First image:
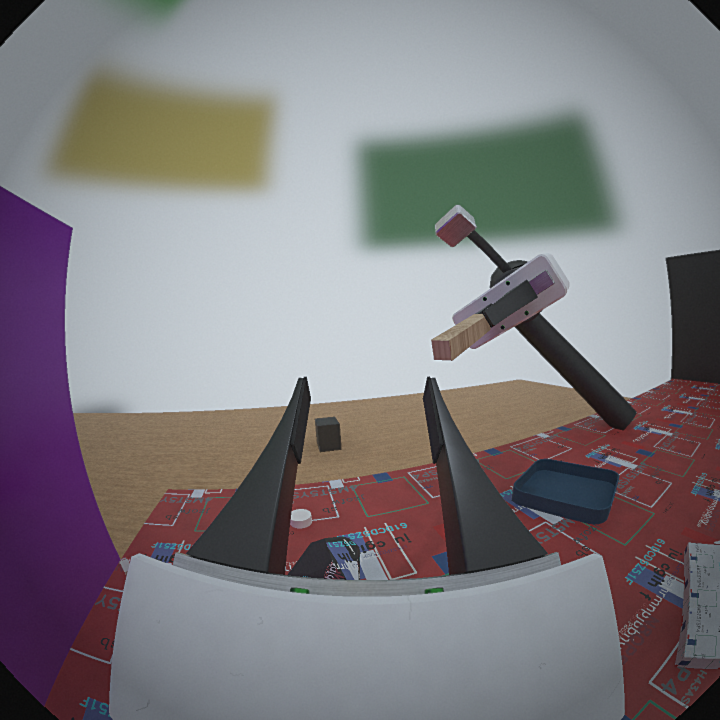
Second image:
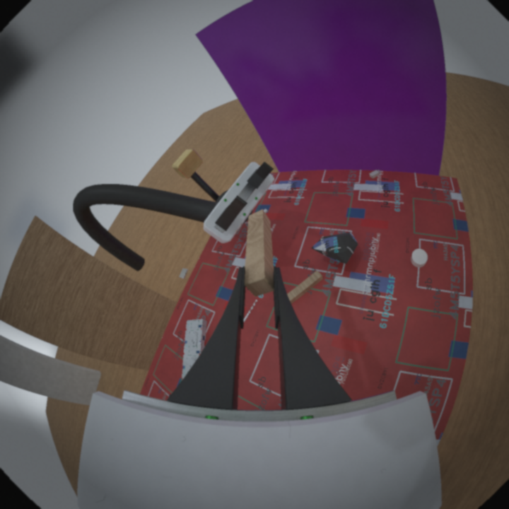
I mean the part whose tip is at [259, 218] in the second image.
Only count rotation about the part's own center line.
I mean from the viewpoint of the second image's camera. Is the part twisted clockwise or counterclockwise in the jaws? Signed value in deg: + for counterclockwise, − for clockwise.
+28
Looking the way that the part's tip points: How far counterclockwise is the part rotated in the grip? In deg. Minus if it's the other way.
+28
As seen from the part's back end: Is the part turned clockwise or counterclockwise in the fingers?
counterclockwise
